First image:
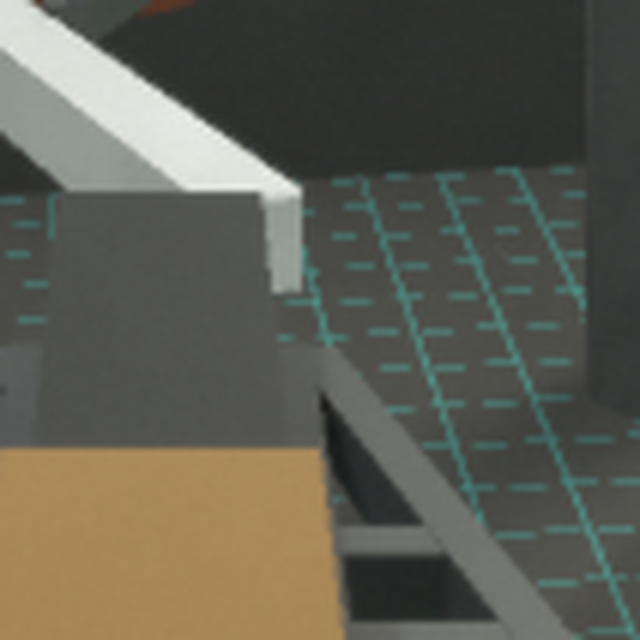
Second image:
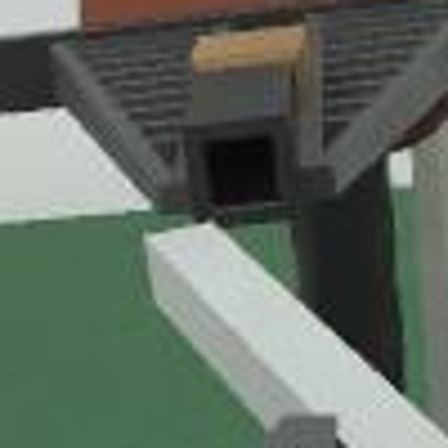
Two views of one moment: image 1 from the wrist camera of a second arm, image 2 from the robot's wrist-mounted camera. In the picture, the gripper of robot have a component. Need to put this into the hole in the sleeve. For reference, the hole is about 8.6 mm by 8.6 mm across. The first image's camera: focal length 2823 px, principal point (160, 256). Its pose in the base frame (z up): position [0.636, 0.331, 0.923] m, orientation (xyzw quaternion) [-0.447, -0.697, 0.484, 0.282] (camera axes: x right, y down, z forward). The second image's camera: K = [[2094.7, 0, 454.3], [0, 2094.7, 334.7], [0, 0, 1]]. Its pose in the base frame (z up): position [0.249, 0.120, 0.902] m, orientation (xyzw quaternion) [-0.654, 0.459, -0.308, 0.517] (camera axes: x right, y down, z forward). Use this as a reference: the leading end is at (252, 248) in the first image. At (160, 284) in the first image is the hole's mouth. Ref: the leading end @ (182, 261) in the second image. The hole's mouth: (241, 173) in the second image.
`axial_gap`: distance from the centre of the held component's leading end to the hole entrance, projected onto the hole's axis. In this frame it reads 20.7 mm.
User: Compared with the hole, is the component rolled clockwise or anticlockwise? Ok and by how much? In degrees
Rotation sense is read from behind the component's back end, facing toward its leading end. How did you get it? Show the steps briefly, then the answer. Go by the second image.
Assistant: Across its leading end, its midline runs from (152, 267) to (212, 254)
Matched to the hole, that would run from (152, 267) to (212, 254)
So it's rolled about 0°
So: 0°
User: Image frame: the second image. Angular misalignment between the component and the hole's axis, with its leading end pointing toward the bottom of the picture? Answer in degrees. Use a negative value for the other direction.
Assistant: -2
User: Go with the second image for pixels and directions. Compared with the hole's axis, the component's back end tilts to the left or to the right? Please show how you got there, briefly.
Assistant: Leading end at (182, 261)
50 mm back along its center line: (317, 398)
If it were straight, that would be at (146, 392)
The difference has a component of 168.7 px to the right
At about 10.42 px/mm, that's 168.7 / 10.42 = 16.2 mm
Its back end leans asin(16.2 / 50) = 19° that way, so its leading end points to the left
So: right
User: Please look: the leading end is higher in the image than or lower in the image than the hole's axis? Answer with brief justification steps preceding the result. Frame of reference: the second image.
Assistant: Leading end at (182, 261), hole at (241, 173)
Gap along the axis ≈ 20.7 mm
Pushed straight in, it lands at (193, 220)
Its miss has a component of 46.3 px toward the bottom of the picture
Scale that way ≈ 7.68 px/mm
Offset = 46.3 / 7.68 = 6.0 mm
So: lower
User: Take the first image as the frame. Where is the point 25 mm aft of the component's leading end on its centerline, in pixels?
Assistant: (148, 167)
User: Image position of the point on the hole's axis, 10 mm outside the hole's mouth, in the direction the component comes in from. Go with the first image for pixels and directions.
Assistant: (160, 233)
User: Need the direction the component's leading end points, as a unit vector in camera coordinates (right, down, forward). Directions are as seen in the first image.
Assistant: [0.32, 0.27, -0.91]
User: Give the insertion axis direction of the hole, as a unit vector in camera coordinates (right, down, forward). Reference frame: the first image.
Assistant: [0.00, 0.36, -0.93]
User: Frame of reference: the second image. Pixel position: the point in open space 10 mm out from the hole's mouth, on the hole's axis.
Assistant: (238, 190)
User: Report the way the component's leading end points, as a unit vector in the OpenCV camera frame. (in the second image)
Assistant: [-0.38, -0.30, 0.88]
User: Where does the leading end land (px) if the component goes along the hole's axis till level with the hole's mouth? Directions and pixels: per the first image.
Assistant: (261, 356)
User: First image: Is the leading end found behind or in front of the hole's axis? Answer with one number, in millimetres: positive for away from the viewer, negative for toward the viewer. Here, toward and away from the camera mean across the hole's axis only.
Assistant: 5.6
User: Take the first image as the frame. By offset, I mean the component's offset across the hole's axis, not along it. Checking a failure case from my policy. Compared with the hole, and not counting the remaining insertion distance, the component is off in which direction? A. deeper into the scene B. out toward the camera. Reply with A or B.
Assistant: A
